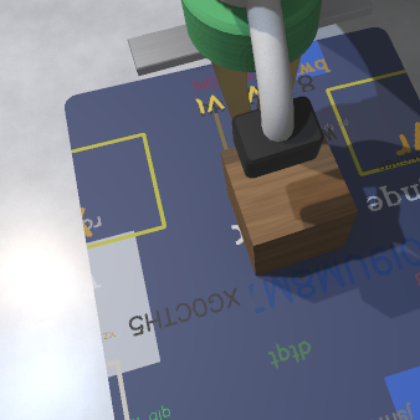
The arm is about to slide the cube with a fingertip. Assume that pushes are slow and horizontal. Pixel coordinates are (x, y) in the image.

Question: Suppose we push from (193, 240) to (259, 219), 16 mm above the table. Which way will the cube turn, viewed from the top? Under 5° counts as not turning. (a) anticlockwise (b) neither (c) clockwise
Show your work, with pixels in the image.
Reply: In the image, it goes mostly right.
The center of mass is at (285, 202). Projected to the push's height, it's at (285, 211).
The push's line passes through the center of mass.
Pushing right, through the center of mass, slides it with almost no turn.
Answer: b
